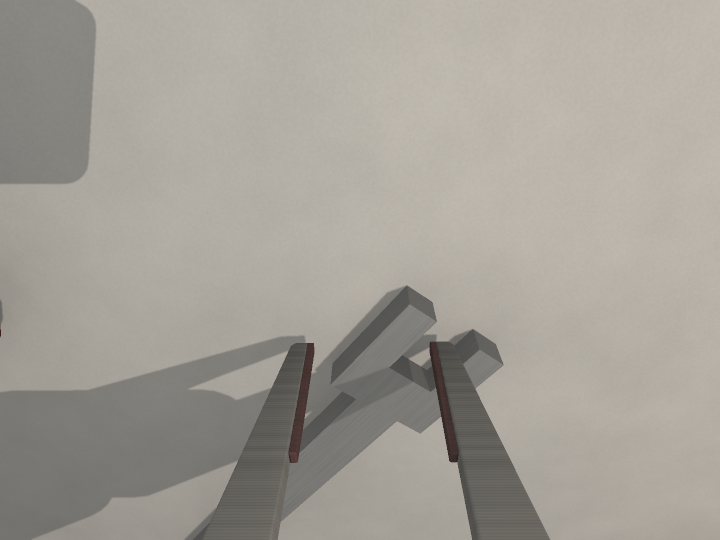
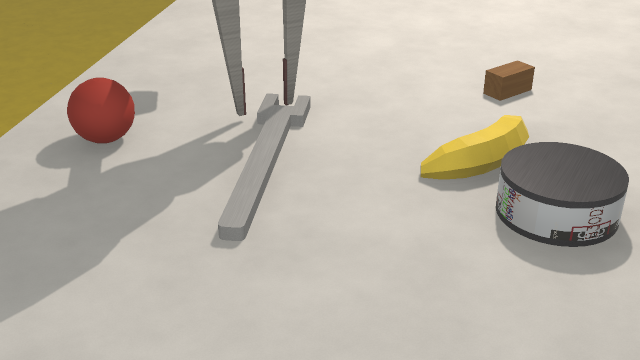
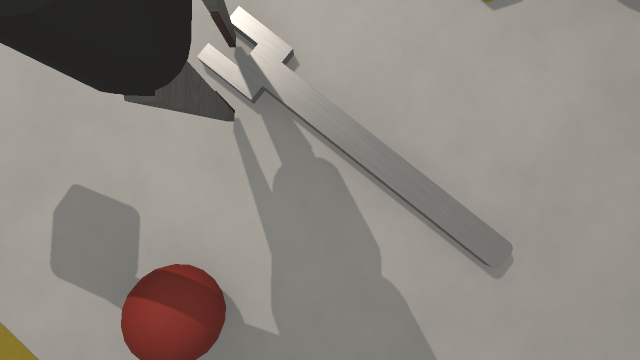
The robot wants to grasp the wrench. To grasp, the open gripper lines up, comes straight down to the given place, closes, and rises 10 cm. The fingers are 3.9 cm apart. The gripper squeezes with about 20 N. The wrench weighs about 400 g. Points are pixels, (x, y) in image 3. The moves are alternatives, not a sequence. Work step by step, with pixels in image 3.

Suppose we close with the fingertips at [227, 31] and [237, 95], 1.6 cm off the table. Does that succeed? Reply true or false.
Way in: clear.
Between the pads: nothing. They close 0.6 cm short of it.
Answer: false

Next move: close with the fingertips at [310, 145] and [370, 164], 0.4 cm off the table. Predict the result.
Way in: a finger hits the wrench at [372, 166].
Answer: A finger hits the wrench on the way in.

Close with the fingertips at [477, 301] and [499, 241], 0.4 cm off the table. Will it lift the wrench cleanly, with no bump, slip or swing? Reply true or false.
Way in: a finger hits the wrench at [506, 242].
Answer: false
